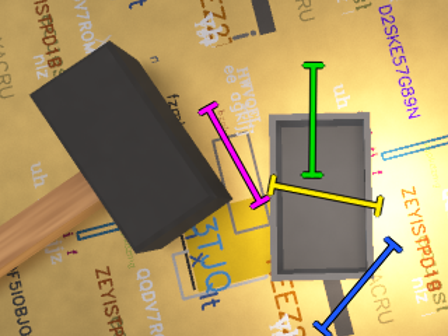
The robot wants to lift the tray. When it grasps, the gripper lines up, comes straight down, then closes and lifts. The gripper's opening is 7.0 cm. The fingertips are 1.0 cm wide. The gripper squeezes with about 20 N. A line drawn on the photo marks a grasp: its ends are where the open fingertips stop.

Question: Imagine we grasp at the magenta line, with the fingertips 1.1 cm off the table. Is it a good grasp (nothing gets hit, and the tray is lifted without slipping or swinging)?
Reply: No.
